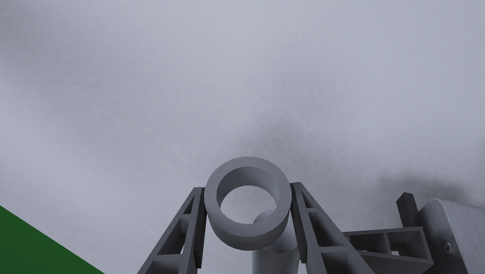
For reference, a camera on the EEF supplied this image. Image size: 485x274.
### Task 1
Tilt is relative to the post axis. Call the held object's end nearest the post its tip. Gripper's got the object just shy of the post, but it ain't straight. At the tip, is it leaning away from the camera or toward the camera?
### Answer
Away
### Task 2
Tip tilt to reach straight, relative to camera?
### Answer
13° toward the camera.
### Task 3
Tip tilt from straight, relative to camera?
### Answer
13° away from the camera.
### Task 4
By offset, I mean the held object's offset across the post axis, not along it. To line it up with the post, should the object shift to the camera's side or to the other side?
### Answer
the camera's side
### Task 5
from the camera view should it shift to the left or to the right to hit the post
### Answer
to the right
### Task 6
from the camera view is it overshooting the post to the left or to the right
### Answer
to the left
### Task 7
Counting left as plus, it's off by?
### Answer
11.0 mm
